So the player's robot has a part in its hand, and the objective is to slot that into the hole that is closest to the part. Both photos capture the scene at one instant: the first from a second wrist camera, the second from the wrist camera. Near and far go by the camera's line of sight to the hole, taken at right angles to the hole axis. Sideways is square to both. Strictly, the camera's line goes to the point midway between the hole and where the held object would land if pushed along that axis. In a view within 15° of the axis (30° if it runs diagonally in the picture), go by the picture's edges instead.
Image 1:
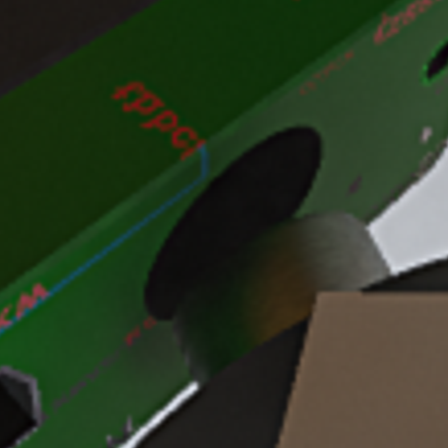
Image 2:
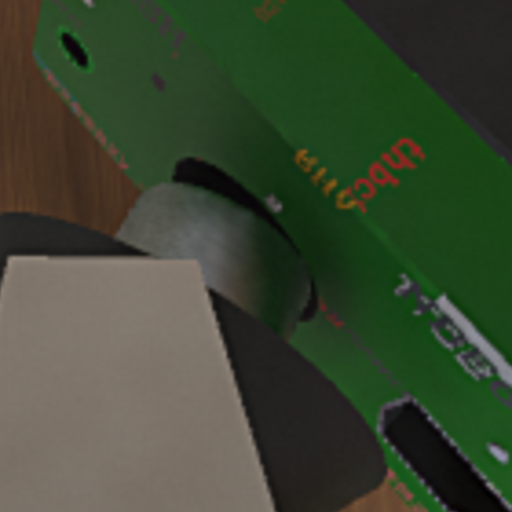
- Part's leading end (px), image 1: [270, 275]
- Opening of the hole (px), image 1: [238, 222]
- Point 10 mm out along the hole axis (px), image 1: [307, 287]
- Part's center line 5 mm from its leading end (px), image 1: [290, 316]
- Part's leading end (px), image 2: [224, 241]
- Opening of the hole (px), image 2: [241, 239]
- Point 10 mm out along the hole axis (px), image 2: [183, 292]
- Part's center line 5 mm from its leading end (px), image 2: [205, 277]
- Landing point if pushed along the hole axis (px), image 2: [248, 219]
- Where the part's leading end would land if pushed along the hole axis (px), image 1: [243, 249]

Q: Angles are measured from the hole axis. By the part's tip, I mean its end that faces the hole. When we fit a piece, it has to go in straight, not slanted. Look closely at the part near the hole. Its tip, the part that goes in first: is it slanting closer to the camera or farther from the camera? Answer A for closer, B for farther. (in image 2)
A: B

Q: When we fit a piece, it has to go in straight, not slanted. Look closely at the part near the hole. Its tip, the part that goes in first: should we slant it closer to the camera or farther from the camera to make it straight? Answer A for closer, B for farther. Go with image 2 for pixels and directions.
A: A

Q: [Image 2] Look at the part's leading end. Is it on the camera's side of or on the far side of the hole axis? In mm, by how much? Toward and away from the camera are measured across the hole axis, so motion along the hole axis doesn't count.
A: Camera's side, 6 mm

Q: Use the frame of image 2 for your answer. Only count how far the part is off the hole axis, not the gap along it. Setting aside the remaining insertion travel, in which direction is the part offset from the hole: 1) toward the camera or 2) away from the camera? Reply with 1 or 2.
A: 1

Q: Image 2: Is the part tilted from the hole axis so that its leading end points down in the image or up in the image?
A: Up

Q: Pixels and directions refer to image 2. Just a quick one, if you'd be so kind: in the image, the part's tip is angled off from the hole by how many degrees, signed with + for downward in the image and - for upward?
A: -18°

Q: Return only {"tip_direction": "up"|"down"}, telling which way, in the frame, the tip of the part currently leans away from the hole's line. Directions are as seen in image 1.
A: {"tip_direction": "up"}

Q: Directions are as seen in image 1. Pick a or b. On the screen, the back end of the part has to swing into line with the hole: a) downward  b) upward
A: b

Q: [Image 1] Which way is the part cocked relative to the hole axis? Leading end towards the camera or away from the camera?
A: Away
